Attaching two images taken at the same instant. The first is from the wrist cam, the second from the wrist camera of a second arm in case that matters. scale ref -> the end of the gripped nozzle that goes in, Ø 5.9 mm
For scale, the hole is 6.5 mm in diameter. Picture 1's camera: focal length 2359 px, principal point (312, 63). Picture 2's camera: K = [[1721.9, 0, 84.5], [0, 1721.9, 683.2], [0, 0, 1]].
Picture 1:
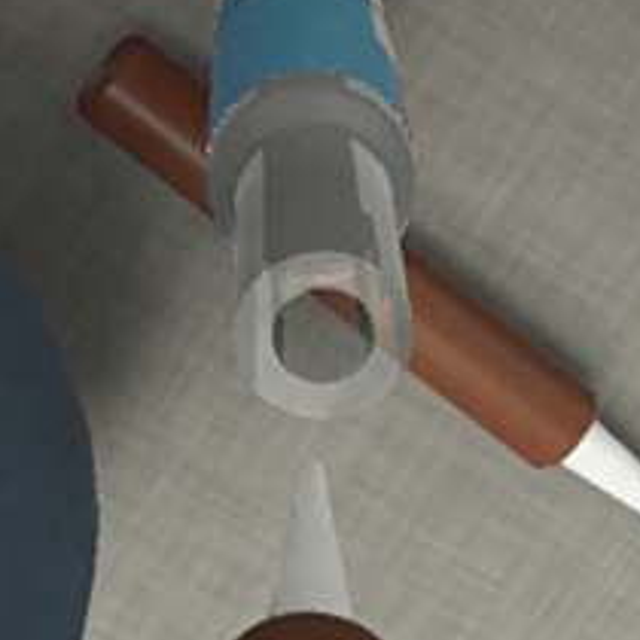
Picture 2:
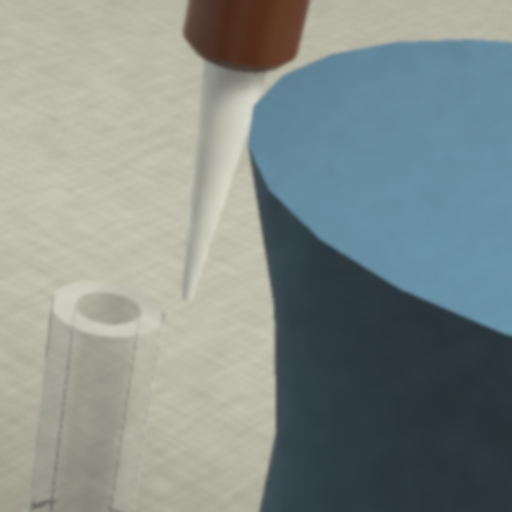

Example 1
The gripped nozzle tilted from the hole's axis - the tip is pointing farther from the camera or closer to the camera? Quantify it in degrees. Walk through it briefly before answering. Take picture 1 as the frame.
If it were straight, the gripped nozzle would be seen about 26° from end-on
It's seen about 28° from end-on
Its rear end leans 28 - 26 = 2° farther from the camera, so its tip points closer to the camera
Final answer: Closer, 2°
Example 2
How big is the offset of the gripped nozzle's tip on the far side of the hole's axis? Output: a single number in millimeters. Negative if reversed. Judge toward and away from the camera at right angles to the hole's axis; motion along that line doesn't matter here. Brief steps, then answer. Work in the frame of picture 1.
Picture 1: tip at (312, 468), hole at (323, 335)
Picture 2: tip at (186, 297), hole at (107, 308)
Let g be the gap along the axis, d the offset away from picture 1's camera, and s the offset to the right in picture 1
s ≈ -1.2 mm
In picture 1 it looks 8.1 mm out along the axis: 0.38 g + 0.92 d + 0.01 s = 8.1
In picture 2 it looks 2.0 mm out along the axis: 0.88 g - 0.03 d + 0.47 s = 2.0
Solving: g = 3.2 mm, d = 7.5 mm
Final answer: +7.5
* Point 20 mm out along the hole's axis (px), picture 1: (333, 476)
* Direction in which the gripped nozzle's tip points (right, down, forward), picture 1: [0.01, -0.31, 0.95]
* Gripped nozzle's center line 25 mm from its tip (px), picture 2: (239, 44)
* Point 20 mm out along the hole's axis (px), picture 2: (134, 110)
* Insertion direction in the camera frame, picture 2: [-0.11, 0.76, 0.64]
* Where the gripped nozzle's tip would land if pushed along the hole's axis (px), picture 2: (181, 326)
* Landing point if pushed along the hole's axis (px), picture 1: (311, 446)
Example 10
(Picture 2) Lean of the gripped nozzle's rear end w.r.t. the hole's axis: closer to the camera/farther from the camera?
Closer
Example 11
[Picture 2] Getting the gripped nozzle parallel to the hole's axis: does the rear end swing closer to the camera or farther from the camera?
Farther
